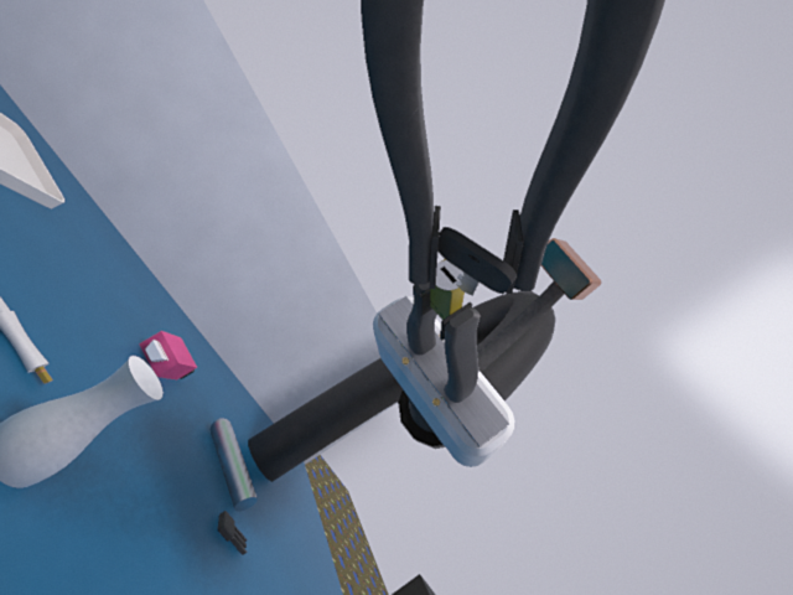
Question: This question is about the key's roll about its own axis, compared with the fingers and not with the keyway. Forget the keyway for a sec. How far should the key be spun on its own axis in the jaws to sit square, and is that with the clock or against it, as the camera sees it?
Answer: 31 degrees against the clock
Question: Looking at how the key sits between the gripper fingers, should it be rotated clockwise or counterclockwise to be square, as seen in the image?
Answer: Counterclockwise
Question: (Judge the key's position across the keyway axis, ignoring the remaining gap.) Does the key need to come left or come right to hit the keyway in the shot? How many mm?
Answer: Left, 7.3 mm
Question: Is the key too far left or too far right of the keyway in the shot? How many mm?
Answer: Right, 7.3 mm
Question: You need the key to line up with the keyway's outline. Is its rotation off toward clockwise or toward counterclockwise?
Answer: It's off toward counterclockwise.
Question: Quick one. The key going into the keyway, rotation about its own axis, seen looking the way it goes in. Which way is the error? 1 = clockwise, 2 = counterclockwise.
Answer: 2
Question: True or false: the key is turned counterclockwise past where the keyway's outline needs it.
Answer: True
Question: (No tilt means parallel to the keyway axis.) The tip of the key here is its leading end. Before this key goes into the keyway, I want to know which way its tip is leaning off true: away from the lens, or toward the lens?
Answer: Away from the lens
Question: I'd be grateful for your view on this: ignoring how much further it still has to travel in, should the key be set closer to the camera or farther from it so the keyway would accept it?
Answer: farther
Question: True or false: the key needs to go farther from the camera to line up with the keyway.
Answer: True
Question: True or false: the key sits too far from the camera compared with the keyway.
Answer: False
